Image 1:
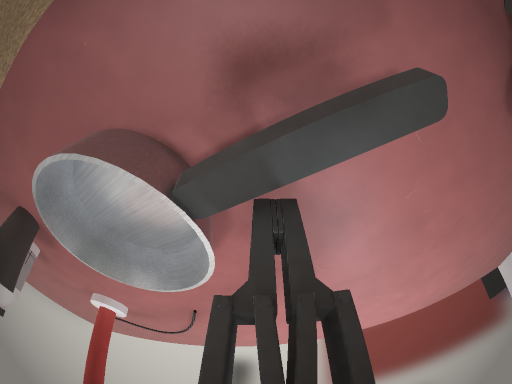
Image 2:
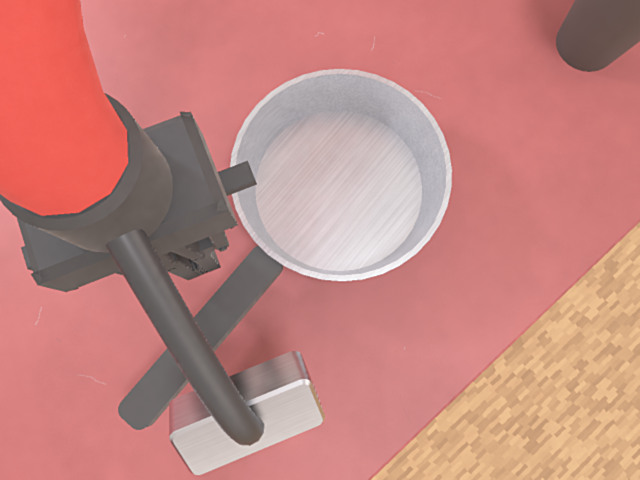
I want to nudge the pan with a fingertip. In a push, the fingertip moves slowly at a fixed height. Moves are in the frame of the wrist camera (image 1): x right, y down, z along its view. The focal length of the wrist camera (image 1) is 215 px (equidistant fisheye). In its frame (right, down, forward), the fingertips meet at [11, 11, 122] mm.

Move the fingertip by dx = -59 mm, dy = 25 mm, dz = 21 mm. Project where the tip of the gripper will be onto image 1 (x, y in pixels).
[186, 242]

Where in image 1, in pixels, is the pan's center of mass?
[134, 211]

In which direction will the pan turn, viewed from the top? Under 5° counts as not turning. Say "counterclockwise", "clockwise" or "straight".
clockwise

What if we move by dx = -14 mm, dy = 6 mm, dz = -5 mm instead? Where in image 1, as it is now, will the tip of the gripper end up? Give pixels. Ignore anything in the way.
[248, 223]

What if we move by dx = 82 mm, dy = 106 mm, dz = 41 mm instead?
[354, 316]

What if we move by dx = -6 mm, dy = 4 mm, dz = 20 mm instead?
[262, 214]
